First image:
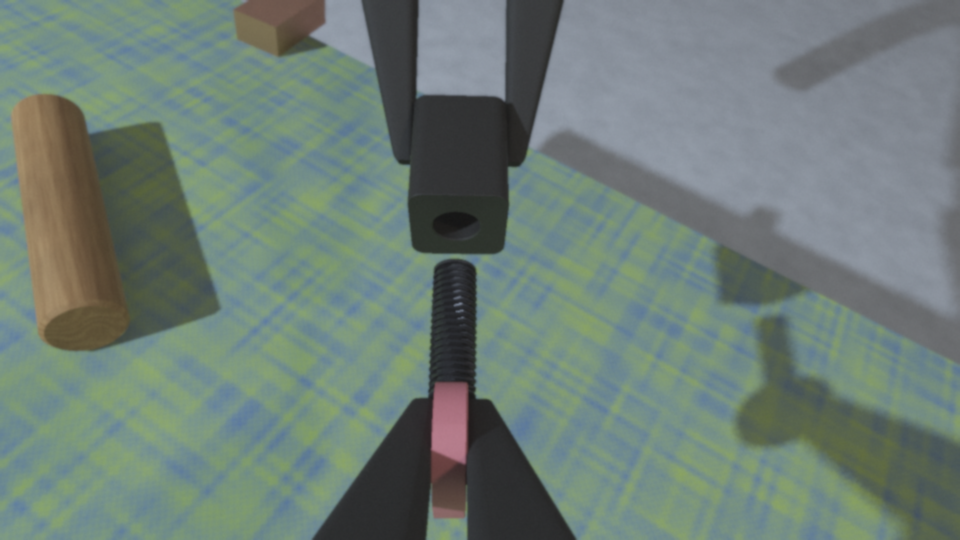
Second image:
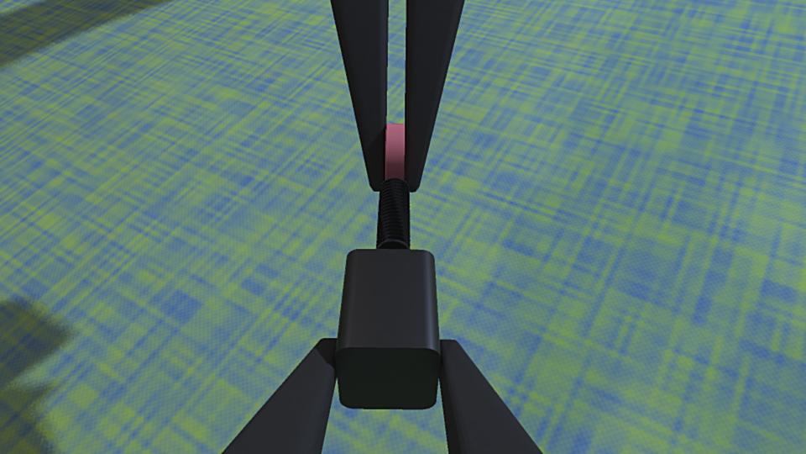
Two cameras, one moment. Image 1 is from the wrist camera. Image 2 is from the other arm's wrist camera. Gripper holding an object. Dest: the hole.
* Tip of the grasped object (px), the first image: [455, 269]
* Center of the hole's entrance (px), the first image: [456, 226]
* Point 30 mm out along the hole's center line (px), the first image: [453, 344]
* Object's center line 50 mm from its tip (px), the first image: [449, 500]
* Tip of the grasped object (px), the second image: [393, 253]
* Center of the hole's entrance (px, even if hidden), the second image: [392, 281]
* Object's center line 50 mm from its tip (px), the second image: [395, 155]
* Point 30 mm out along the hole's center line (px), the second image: [393, 210]
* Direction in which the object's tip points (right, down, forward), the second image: [0.00, 0.65, -0.76]
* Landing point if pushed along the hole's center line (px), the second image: [392, 282]
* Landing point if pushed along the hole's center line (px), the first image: [456, 227]

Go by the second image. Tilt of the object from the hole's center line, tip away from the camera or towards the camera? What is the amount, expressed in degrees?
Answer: 0°

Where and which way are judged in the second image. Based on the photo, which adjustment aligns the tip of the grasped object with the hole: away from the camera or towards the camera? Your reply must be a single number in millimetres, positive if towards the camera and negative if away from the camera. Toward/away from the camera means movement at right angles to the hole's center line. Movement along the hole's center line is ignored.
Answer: +0.4

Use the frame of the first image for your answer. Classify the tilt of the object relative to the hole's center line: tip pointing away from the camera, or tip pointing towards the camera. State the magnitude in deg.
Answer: 0°

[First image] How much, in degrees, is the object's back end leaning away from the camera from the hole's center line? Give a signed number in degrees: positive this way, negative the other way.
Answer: 0
